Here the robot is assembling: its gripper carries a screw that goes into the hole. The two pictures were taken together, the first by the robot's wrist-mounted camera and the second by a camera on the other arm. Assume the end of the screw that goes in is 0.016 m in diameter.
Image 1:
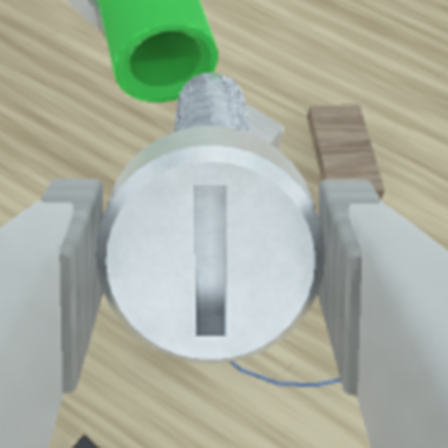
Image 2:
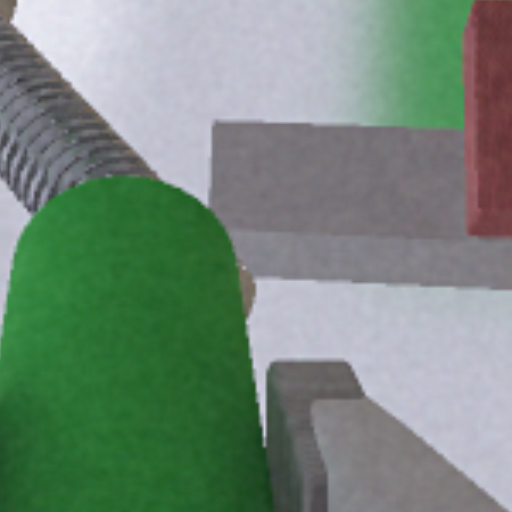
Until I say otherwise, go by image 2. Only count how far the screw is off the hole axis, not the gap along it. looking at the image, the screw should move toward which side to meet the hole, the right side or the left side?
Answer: the left side
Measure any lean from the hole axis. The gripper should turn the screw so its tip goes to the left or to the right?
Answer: So the tip goes to the left.
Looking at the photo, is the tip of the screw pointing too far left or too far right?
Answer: It's pointing too far right.
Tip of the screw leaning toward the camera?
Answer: No
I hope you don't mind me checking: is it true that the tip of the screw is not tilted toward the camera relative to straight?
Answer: Yes
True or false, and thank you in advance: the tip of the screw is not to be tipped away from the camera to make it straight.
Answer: True
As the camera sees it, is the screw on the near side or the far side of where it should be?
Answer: the far side
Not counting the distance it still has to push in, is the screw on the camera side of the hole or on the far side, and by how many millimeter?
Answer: On the far side, 9.8 mm.
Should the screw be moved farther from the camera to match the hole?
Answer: No
